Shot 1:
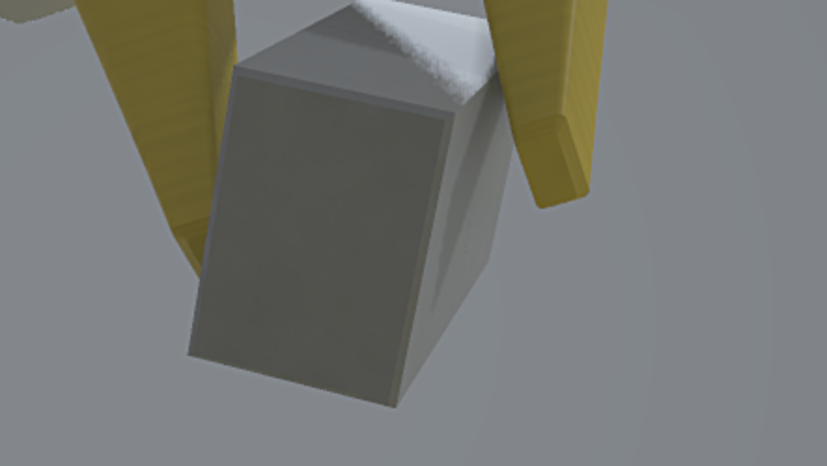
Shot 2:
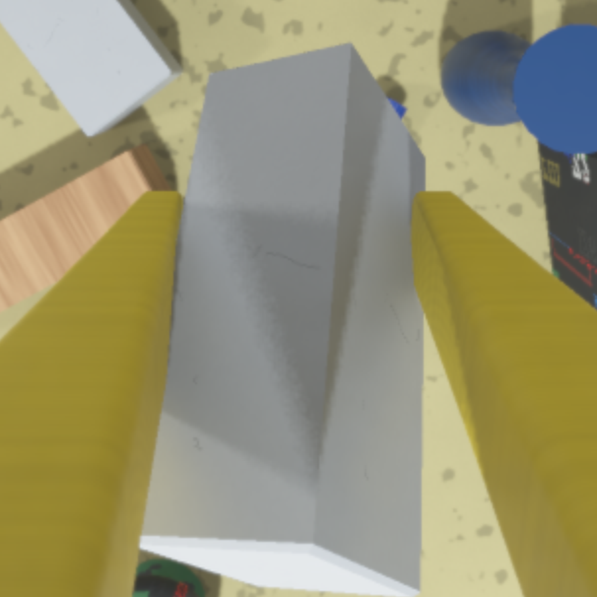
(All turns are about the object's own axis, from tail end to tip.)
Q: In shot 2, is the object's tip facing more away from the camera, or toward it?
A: away
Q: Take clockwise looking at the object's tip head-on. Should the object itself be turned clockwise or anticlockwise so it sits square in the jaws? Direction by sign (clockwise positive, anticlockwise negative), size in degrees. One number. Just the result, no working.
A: -28
